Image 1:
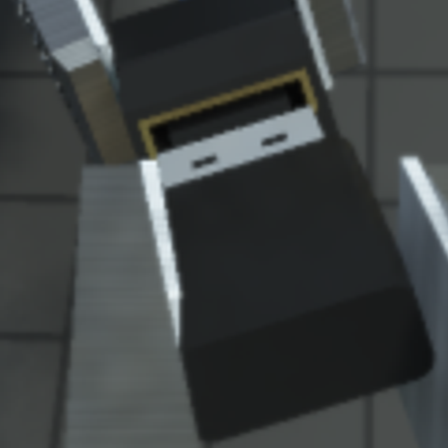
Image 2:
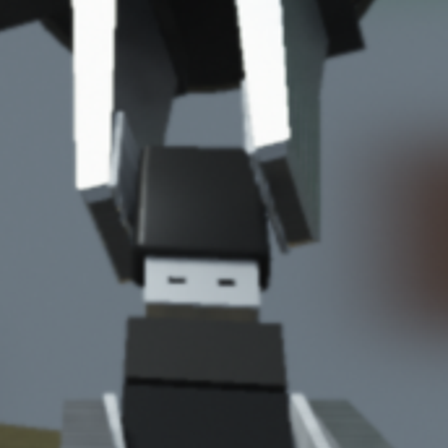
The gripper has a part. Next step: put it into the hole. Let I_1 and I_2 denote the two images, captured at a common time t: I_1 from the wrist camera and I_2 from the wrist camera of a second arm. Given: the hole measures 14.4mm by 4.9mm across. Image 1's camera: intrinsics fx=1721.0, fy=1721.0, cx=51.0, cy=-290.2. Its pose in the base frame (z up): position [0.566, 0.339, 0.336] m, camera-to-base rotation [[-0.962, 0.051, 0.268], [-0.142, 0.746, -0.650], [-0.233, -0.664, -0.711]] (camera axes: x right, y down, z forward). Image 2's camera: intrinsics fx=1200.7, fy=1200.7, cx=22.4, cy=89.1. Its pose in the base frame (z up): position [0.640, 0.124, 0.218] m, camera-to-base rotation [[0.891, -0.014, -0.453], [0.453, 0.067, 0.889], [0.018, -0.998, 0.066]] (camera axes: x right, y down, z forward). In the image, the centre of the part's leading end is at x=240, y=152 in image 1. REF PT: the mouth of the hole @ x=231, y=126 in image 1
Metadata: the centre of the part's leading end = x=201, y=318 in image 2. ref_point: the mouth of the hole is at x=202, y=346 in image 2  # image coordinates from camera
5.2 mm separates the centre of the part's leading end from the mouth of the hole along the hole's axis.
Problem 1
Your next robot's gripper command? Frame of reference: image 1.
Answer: It's lined up and straight, so slide it straight in.
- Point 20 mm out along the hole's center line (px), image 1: x=262, y=234
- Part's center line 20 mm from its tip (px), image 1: x=275, y=269
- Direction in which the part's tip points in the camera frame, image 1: [-0.02, -0.19, 0.98]
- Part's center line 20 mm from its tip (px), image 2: x=199, y=220
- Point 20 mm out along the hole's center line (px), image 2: x=201, y=242
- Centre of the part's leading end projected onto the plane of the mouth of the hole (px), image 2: x=201, y=347
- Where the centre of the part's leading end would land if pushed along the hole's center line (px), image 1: x=233, y=126
